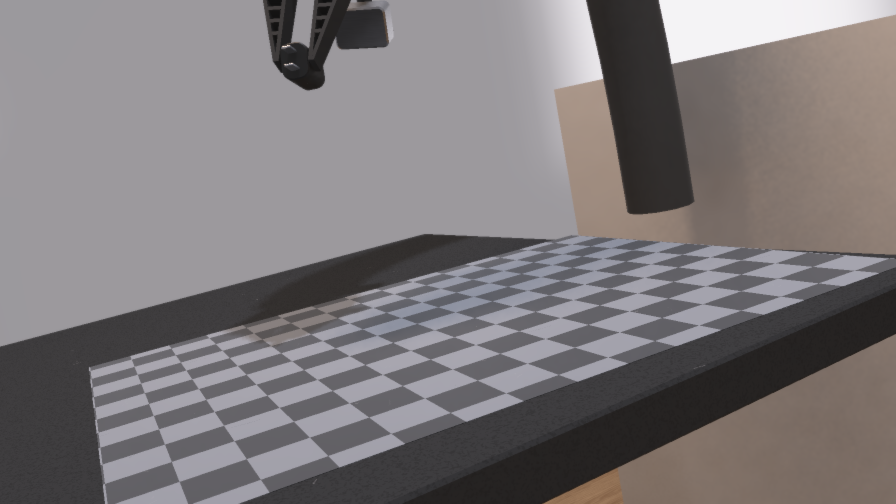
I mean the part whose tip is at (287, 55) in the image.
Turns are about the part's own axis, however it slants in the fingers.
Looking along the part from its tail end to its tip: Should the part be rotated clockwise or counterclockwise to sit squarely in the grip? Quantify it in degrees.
Counterclockwise, 9°
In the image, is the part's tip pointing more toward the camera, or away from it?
Toward
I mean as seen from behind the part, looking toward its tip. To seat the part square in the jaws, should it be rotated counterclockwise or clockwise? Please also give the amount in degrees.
Counterclockwise, 9°
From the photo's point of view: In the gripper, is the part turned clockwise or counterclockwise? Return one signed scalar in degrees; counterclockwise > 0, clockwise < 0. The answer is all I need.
9
